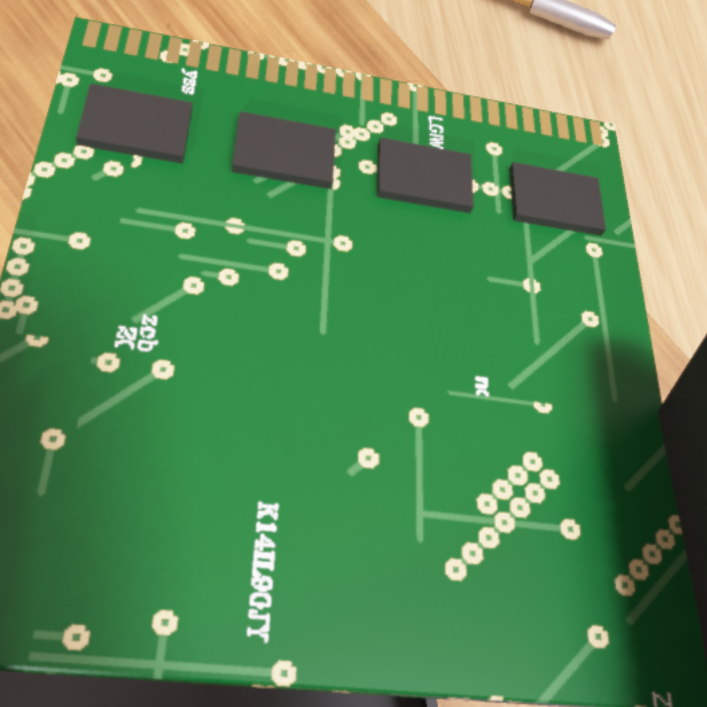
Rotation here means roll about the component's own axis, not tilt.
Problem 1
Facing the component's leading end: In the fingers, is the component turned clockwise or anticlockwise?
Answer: anticlockwise
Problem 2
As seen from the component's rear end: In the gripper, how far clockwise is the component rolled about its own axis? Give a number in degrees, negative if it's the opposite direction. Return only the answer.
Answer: +12
